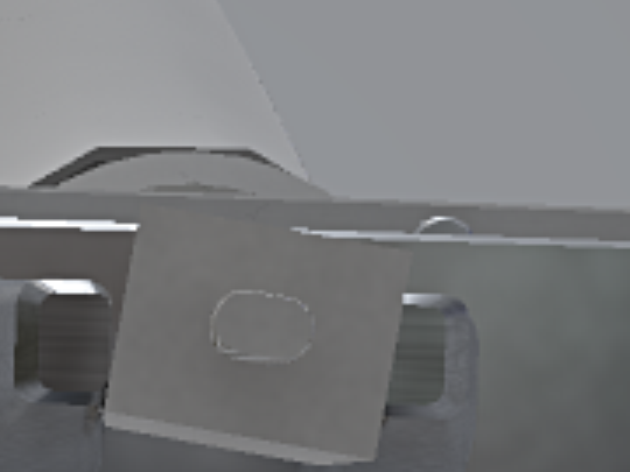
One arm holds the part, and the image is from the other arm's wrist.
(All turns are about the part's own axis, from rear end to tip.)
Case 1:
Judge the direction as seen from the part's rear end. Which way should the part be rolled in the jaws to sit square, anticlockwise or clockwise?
clockwise
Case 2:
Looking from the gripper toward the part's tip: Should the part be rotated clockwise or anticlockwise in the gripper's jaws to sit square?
clockwise
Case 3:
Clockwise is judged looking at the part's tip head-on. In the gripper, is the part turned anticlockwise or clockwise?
clockwise
